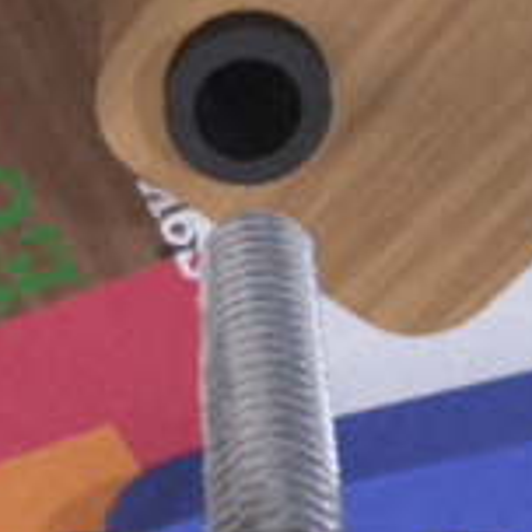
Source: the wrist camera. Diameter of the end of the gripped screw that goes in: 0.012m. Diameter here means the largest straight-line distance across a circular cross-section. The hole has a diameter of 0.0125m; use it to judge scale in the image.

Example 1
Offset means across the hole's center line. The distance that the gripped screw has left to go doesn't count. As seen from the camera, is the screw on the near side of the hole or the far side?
far

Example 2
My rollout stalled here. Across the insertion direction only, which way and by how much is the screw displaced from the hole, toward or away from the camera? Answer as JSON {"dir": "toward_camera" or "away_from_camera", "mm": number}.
{"dir": "away_from_camera", "mm": 1}
